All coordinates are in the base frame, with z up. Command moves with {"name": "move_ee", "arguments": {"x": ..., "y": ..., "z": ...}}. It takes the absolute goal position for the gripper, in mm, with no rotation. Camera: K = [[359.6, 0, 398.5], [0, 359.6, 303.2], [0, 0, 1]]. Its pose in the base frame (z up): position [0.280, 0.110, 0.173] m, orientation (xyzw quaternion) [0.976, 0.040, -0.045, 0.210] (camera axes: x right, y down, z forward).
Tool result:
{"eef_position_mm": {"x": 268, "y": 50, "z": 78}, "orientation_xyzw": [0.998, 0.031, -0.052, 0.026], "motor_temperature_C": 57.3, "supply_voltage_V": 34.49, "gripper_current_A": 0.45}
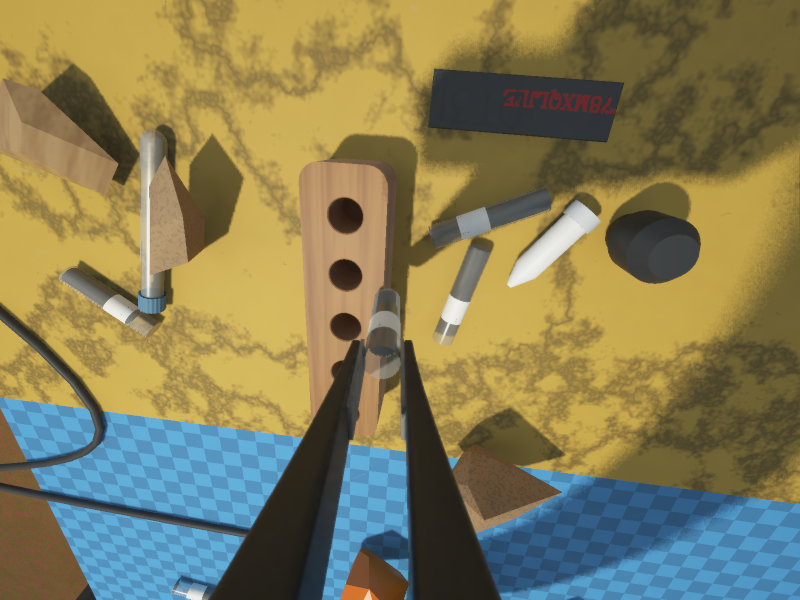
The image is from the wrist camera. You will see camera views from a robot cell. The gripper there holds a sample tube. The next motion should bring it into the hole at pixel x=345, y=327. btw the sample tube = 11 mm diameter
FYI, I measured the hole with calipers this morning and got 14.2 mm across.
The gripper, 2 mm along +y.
{"name": "move_ee", "arguments": {"x": 268, "y": 52, "z": 78}}
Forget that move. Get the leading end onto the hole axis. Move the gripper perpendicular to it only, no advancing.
{"name": "move_ee", "arguments": {"x": 249, "y": 33, "z": 78}}
